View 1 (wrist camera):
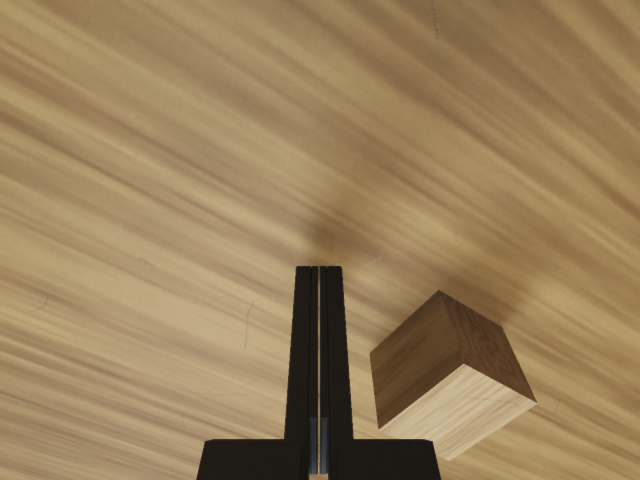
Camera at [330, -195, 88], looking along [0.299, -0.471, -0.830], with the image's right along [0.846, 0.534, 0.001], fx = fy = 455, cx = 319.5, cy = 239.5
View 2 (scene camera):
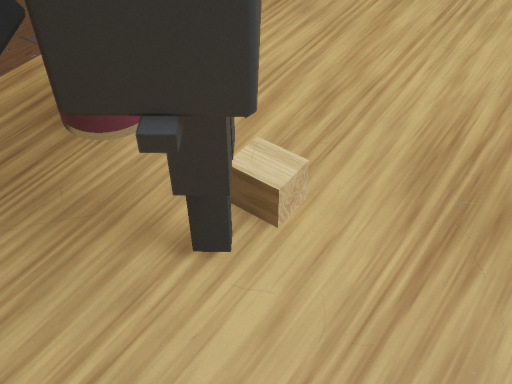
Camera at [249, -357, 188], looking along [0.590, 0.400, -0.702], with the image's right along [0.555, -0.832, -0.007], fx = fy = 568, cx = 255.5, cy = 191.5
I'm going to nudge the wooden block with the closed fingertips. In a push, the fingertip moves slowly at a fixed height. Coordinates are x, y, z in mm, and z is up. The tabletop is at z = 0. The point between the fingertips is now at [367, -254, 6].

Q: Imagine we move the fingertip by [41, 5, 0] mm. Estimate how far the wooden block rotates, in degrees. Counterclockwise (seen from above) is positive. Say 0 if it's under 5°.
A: -29
